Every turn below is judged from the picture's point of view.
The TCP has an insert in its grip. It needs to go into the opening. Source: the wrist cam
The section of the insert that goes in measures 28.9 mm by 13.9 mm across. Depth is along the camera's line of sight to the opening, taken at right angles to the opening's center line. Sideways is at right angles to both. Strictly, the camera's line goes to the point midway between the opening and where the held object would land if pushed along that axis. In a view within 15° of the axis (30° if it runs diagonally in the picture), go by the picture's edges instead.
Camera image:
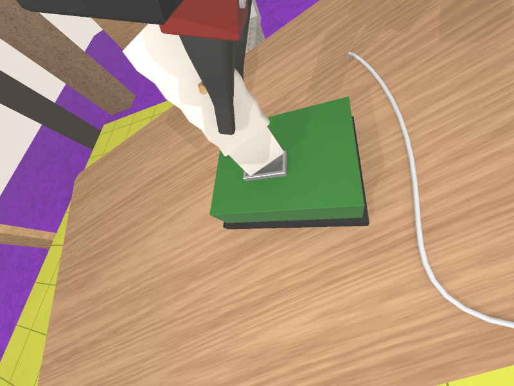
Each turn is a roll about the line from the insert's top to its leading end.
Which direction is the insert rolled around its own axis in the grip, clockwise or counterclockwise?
counterclockwise
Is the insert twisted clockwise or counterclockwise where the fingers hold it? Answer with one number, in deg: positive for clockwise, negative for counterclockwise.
-27
